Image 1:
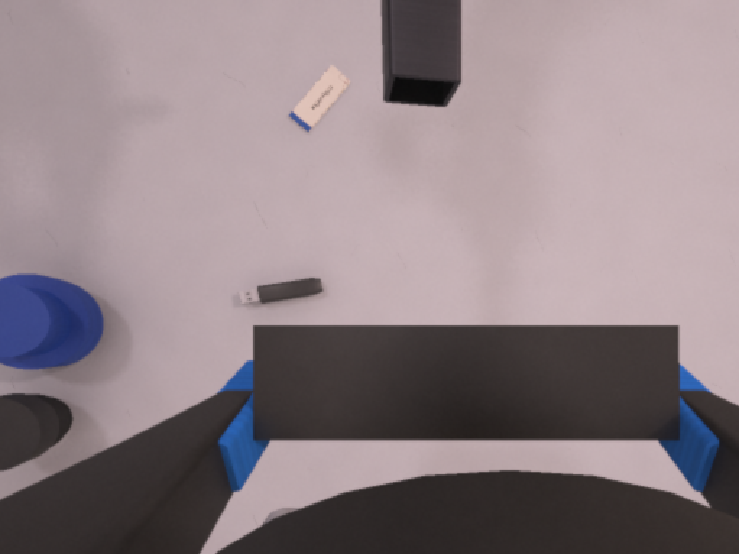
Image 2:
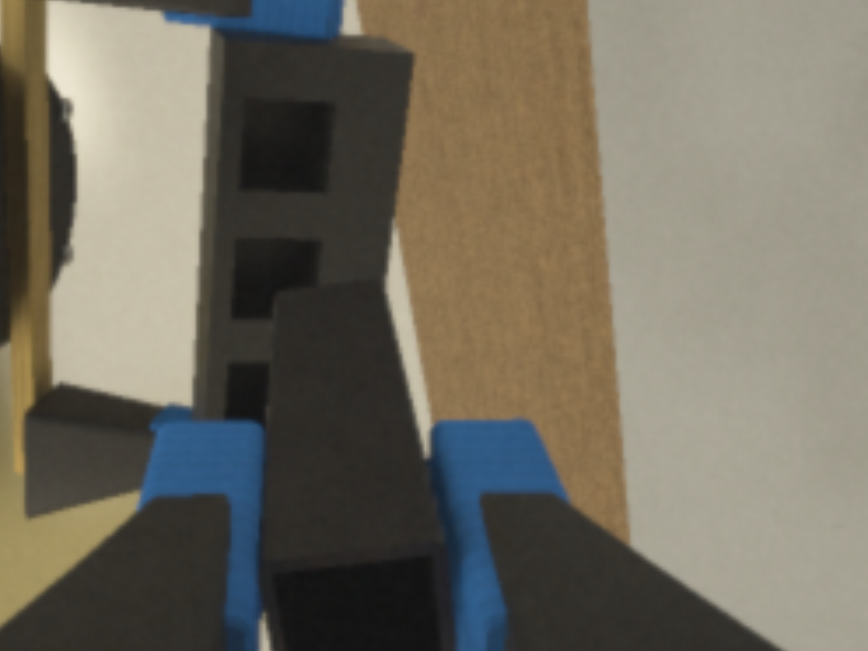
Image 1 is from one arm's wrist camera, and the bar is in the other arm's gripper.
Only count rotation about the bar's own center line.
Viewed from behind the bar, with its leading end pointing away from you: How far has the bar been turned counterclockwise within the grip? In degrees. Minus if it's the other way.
7.2
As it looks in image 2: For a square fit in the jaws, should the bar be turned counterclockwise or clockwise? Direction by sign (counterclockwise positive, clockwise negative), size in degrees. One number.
-7.2
